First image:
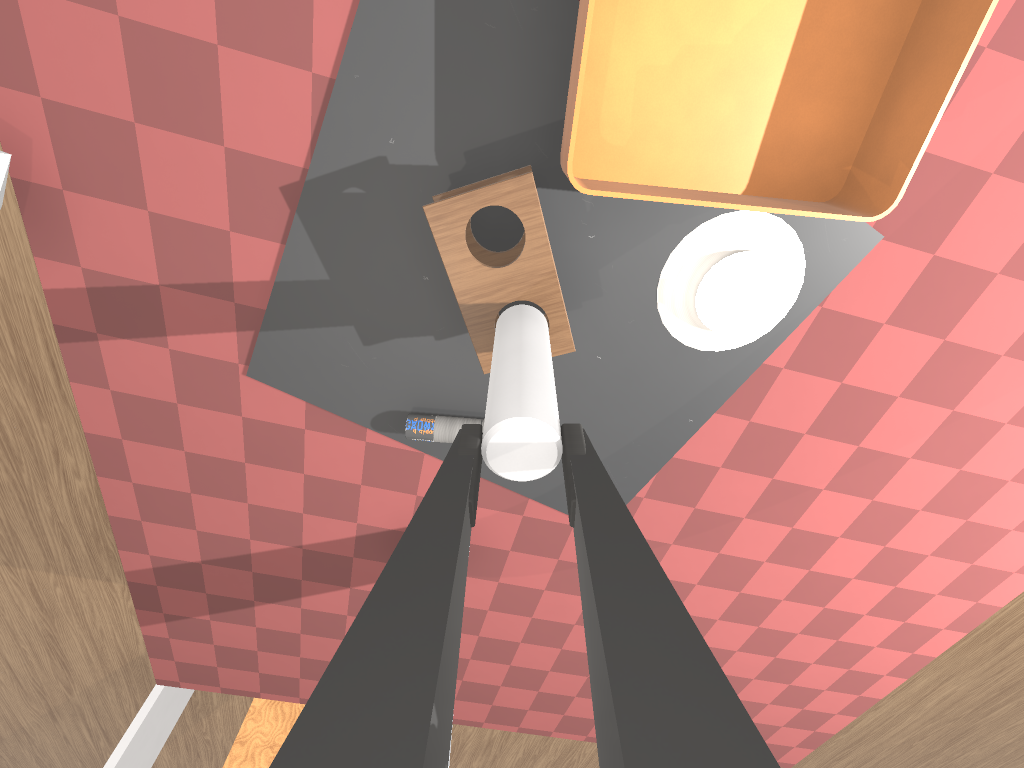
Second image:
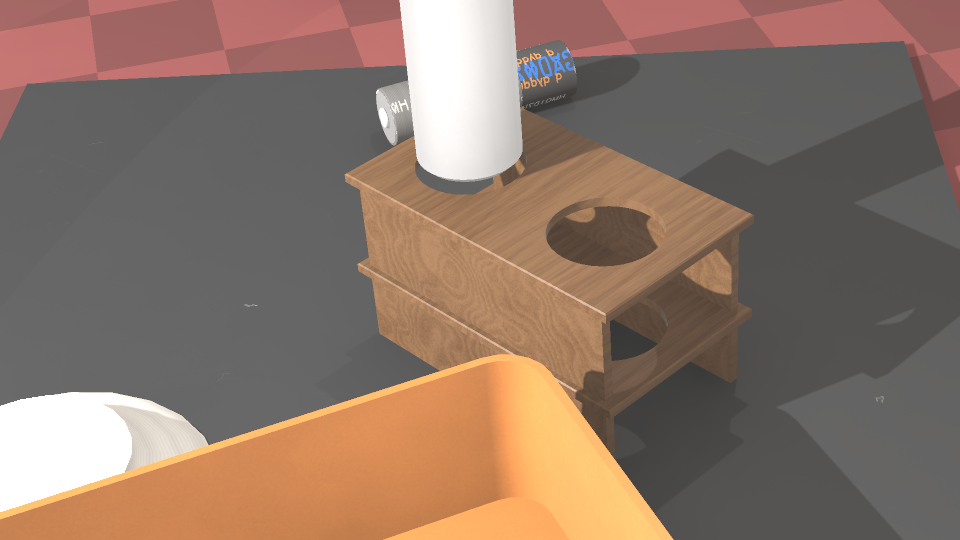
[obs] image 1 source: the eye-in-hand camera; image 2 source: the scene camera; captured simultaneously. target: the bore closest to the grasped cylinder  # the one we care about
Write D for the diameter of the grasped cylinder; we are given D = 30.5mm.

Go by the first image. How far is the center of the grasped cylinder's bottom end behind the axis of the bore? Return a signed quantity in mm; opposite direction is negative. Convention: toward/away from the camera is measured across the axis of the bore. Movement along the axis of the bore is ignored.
0.0
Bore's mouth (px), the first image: [521, 326]
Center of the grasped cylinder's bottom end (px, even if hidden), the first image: [522, 328]
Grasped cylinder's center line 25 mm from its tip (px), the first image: [521, 346]
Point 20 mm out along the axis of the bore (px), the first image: [522, 341]
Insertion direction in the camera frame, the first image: [0.01, -0.53, 0.85]
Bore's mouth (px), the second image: [470, 163]
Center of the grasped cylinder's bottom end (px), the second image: [470, 156]
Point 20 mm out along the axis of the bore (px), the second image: [465, 103]
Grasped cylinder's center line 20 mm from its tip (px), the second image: [464, 96]
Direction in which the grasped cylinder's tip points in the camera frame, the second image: [0.07, 0.81, 0.58]
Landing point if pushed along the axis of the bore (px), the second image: [470, 163]
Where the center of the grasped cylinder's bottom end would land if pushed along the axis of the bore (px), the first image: [521, 326]

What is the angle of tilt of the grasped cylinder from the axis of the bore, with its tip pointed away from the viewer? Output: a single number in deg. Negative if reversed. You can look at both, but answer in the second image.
0
